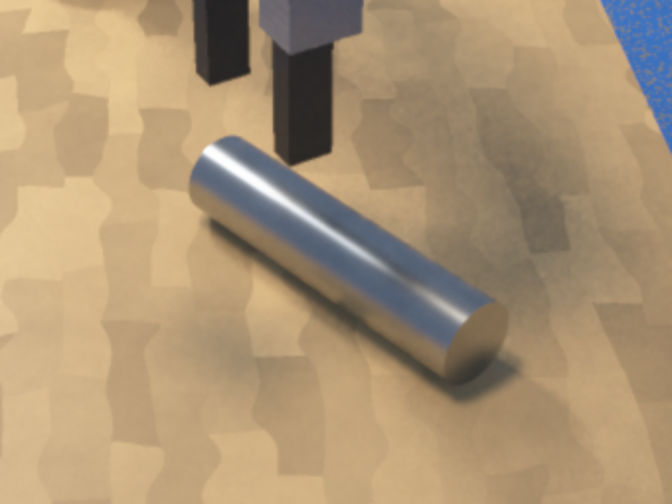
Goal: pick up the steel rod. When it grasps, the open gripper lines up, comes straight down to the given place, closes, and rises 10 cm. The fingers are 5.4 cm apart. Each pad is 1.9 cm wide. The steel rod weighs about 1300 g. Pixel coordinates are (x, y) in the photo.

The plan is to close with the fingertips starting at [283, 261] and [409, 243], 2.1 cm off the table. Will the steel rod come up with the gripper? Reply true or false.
false
